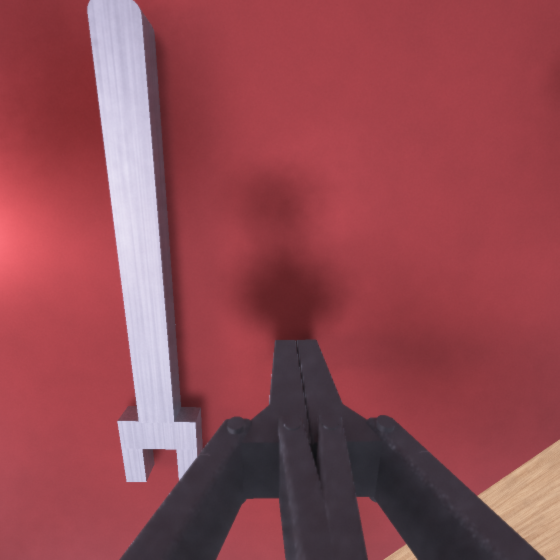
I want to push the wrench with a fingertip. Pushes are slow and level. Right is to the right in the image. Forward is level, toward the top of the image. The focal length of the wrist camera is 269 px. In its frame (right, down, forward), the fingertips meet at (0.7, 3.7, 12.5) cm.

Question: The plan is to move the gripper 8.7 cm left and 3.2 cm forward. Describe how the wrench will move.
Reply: It slides along with almost no turn.

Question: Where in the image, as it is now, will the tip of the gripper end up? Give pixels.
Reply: (91, 295)

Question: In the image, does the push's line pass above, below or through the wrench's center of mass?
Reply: Through it

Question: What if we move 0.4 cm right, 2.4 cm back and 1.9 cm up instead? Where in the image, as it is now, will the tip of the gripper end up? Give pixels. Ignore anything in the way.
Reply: (308, 434)

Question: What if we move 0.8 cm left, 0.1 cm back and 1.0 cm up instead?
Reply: (279, 372)

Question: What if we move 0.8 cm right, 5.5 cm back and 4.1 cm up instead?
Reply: (322, 549)
